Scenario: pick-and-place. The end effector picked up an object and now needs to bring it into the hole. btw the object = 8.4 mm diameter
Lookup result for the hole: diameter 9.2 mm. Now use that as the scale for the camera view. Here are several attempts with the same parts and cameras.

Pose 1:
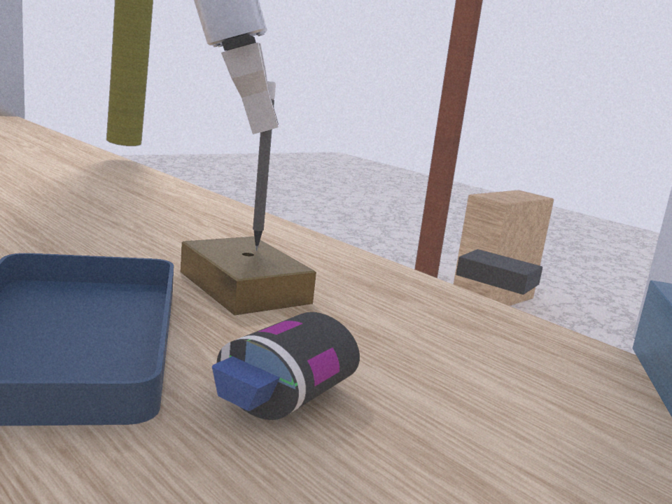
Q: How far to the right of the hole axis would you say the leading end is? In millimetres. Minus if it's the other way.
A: 6

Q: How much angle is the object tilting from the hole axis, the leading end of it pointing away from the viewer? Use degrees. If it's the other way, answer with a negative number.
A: -1
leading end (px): (256, 250)
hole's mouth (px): (248, 254)

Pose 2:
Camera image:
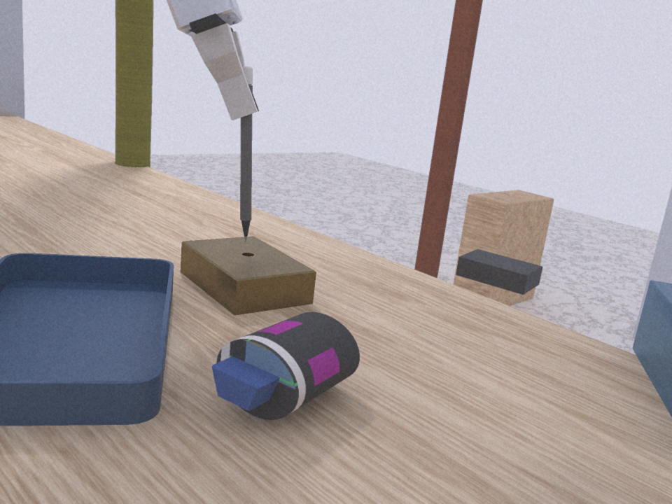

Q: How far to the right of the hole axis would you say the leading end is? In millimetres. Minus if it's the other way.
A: -2

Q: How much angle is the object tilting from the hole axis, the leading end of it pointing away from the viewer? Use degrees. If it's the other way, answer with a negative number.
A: -3
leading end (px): (245, 241)
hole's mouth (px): (248, 254)

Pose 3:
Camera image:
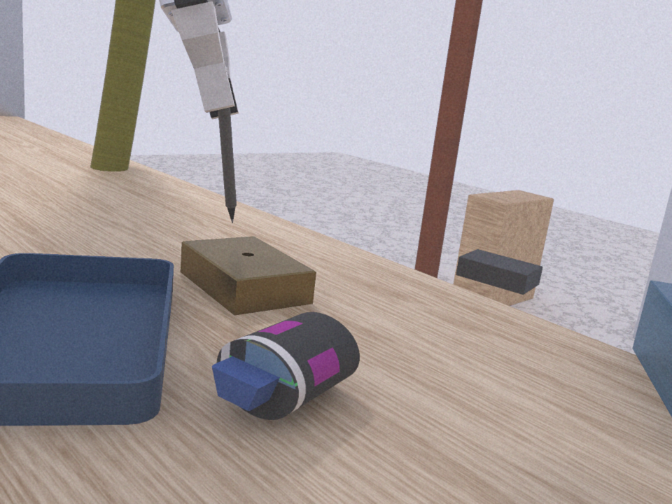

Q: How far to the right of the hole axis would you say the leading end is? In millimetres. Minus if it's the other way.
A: -13

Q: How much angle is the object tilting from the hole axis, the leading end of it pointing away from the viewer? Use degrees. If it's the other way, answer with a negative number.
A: 23
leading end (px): (232, 222)
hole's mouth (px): (248, 254)

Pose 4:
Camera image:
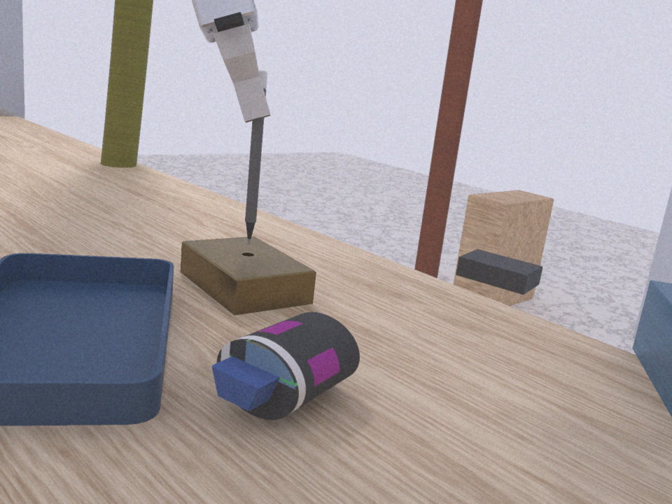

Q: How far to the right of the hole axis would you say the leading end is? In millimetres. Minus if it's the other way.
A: 0

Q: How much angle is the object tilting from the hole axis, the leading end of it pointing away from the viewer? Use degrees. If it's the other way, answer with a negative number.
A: -9
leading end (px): (248, 244)
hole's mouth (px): (248, 254)

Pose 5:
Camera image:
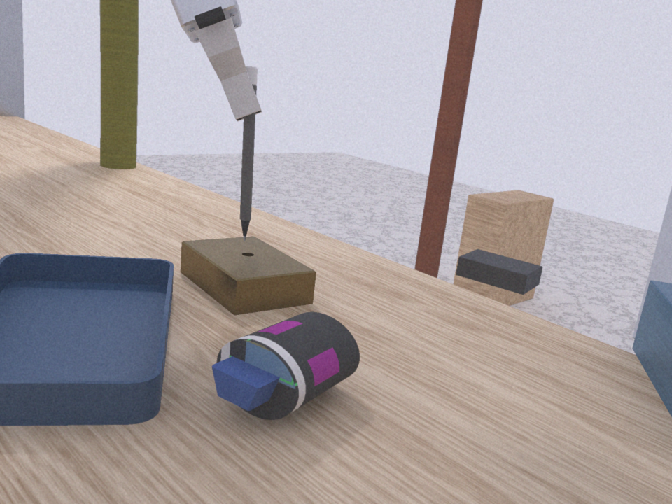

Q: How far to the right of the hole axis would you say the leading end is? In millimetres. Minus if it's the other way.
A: -3

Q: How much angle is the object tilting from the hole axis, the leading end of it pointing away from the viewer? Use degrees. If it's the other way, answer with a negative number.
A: 0
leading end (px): (244, 241)
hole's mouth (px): (248, 254)

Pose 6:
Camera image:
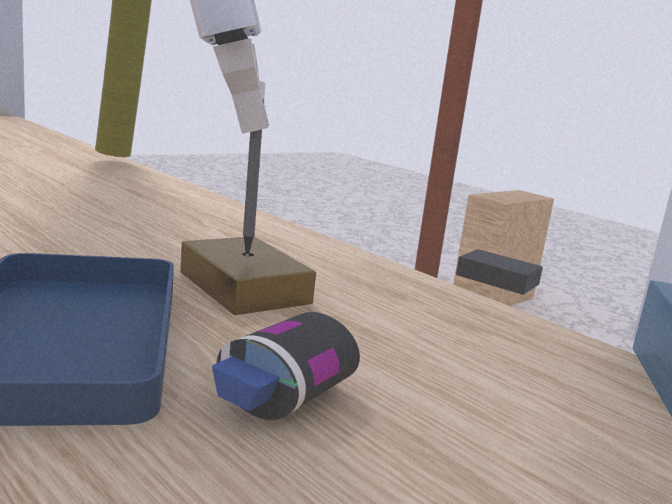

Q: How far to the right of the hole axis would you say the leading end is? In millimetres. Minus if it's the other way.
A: -1

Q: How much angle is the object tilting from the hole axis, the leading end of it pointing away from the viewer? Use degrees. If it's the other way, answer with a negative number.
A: -14
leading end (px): (246, 259)
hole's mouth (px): (248, 254)

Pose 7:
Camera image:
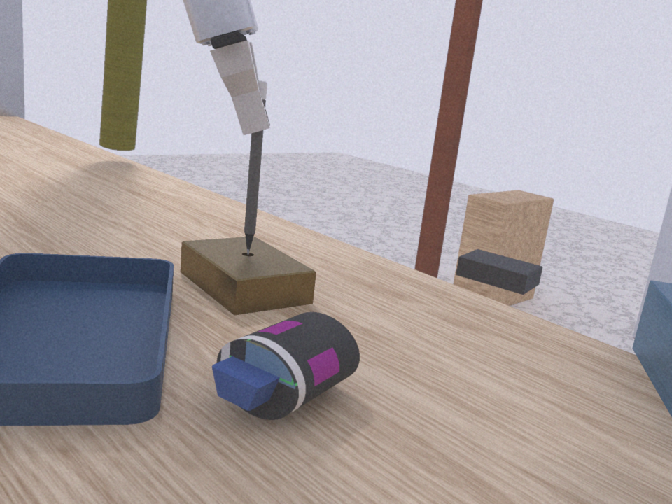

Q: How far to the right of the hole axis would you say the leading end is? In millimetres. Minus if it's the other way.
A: 0

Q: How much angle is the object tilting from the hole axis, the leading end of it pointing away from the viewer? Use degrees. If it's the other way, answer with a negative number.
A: 0
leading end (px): (248, 254)
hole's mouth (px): (248, 254)

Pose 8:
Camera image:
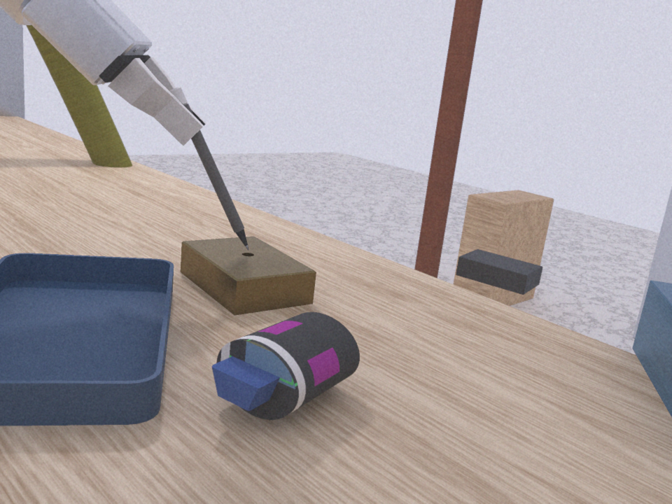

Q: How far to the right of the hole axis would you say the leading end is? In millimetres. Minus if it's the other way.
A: 0
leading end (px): (248, 250)
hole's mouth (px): (248, 254)
